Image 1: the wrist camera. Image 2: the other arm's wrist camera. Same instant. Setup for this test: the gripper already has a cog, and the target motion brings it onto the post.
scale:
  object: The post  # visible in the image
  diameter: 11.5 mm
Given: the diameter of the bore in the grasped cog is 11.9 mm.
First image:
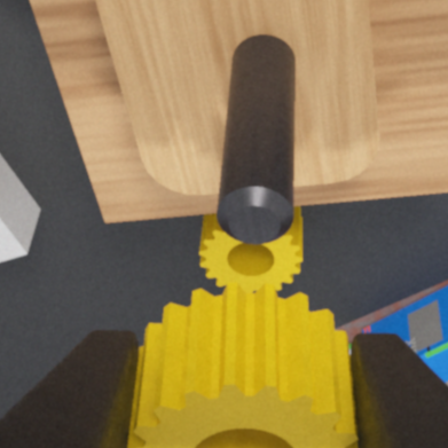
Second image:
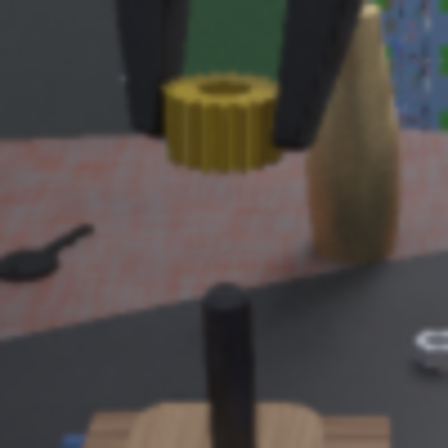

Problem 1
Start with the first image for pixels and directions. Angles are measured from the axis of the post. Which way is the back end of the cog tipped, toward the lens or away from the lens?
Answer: Toward the lens
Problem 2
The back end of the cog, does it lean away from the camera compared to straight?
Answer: No
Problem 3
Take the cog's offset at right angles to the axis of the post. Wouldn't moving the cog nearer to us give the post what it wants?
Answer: No
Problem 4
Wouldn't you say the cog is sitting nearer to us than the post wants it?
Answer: Yes
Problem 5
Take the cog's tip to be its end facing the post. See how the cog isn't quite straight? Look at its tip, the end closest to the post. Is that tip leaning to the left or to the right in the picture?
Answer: Left
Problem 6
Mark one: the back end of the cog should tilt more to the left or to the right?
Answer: left
